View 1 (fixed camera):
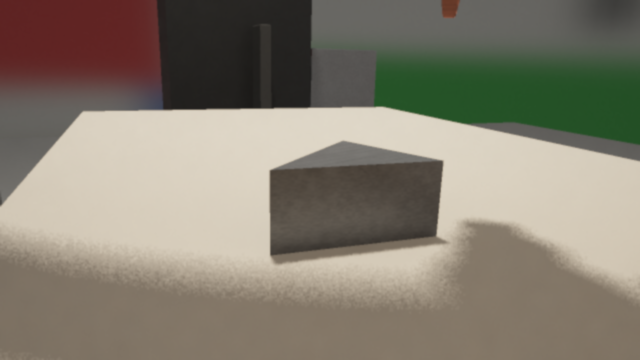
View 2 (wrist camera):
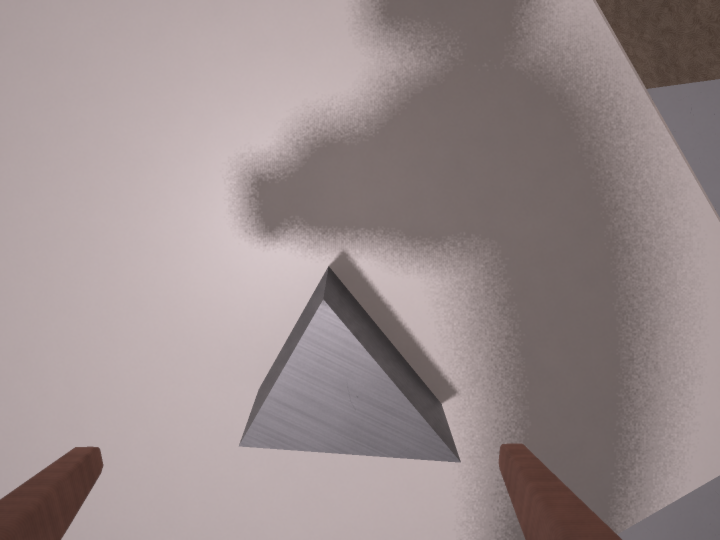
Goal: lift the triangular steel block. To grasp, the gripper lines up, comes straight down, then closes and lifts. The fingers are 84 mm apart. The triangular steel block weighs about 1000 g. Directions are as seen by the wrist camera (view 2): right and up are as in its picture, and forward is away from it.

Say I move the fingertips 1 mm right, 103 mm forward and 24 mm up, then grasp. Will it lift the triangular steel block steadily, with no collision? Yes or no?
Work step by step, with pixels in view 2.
Open fingertips: (239, 304) and (429, 304)
Their height above the table: 10 mm
Way in: clear.
The fingers overlap it by 32 mm from their tips.
They meet a corner or a slope.
That's too steep for friction to hold.
Answer: No

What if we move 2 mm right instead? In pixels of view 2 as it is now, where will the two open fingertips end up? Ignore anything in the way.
(109, 457) and (506, 454)
